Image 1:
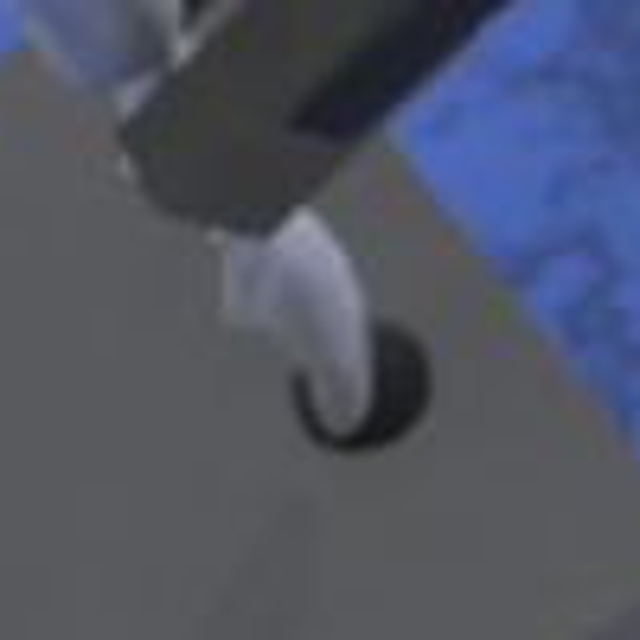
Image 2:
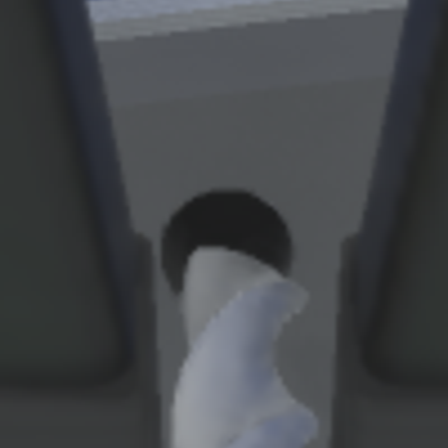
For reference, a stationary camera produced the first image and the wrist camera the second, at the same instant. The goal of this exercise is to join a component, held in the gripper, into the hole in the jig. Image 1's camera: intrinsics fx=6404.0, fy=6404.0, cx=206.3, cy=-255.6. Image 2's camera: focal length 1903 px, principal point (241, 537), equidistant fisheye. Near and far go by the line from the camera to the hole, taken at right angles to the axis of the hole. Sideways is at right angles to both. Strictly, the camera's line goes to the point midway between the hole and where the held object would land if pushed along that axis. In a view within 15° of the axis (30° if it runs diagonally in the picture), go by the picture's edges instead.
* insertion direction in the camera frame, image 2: [0.00, -0.40, 0.92]
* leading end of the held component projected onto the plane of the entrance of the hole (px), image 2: (244, 266)
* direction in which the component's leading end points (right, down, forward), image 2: [0.00, -0.45, 0.89]
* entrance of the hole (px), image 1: (360, 385)
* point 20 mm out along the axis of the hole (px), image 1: (310, 283)
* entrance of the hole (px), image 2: (226, 255)
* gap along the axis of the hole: 5.9 mm
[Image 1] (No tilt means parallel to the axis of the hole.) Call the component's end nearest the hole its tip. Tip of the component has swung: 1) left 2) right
2
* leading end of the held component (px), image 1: (342, 377)
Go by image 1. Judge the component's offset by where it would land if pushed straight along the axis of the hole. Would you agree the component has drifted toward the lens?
Yes
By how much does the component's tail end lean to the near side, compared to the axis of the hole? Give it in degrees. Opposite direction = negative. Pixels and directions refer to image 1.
0.2
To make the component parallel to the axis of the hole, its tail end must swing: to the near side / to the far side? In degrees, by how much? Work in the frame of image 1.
0.2 deg to the far side
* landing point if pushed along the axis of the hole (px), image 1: (357, 406)
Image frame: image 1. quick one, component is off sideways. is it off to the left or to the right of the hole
to the left
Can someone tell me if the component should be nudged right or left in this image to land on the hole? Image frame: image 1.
It should be nudged right.
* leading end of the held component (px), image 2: (244, 283)
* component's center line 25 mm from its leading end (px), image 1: (263, 256)
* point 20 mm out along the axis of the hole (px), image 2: (225, 314)
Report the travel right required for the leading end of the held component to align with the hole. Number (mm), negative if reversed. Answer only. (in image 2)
-1.7
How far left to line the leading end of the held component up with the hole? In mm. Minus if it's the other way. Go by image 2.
1.7
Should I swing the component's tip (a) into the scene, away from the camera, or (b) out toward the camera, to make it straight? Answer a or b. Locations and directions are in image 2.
a
